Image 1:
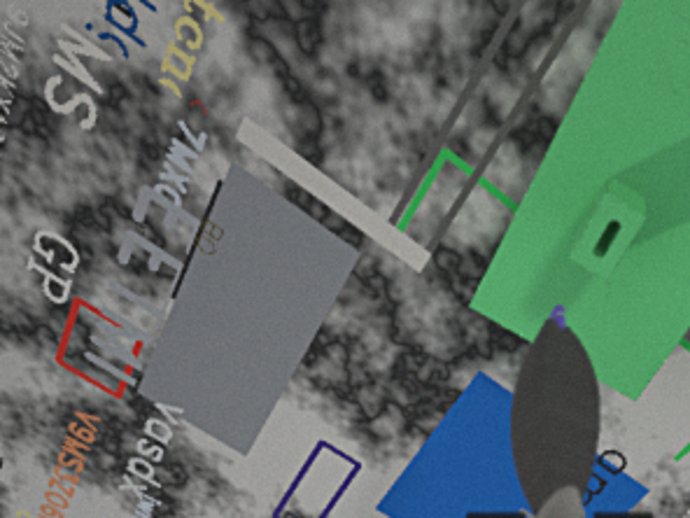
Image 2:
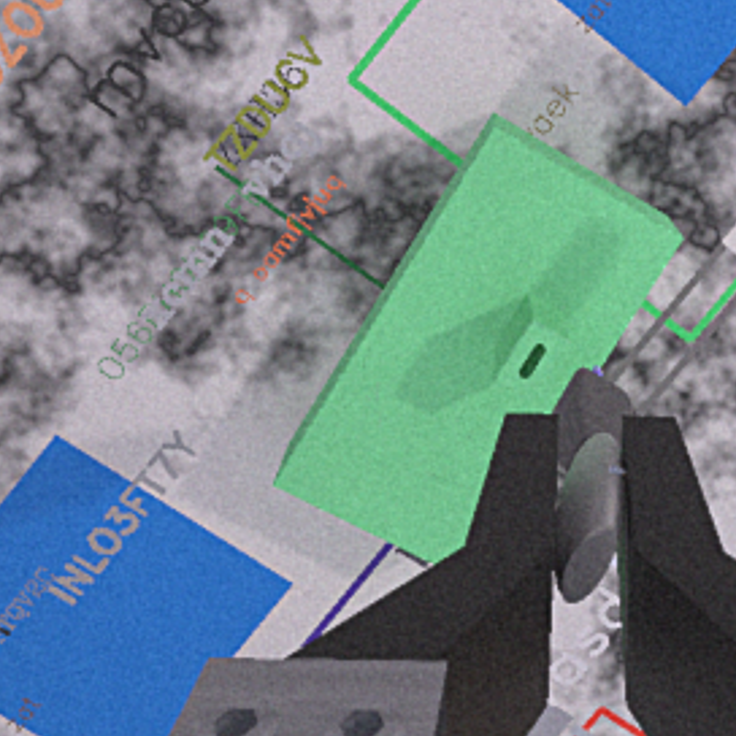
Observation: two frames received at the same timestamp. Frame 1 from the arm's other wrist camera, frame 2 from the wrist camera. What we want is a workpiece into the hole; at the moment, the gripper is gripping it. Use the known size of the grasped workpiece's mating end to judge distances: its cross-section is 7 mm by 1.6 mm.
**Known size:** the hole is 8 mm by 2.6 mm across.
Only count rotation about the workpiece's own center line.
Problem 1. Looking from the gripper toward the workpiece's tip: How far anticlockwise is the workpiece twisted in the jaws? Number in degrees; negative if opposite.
-28
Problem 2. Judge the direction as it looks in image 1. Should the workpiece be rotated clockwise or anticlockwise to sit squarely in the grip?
Anticlockwise
